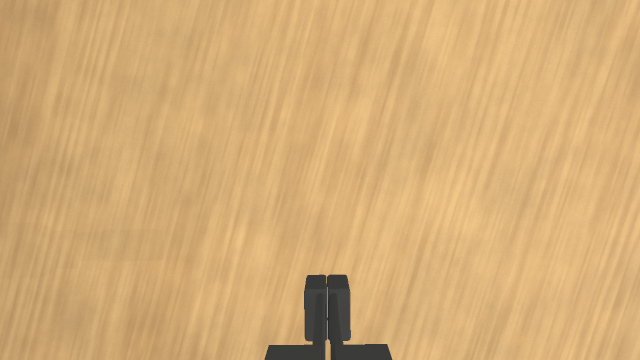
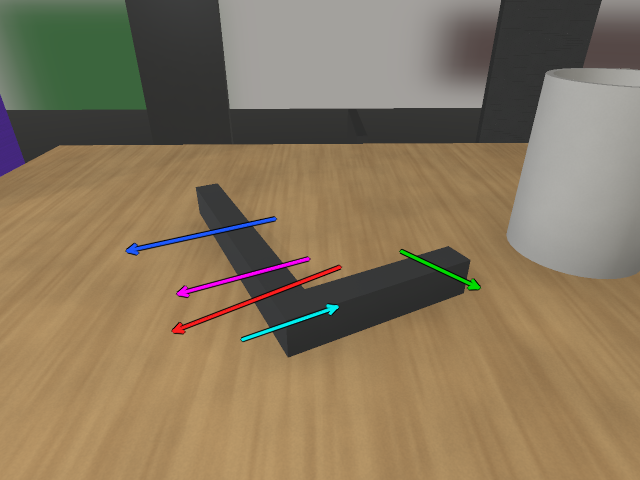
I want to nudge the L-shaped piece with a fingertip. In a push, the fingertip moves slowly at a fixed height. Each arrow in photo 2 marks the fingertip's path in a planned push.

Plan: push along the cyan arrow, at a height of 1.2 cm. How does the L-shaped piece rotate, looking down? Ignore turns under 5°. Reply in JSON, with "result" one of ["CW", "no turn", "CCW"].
{"result": "CCW"}
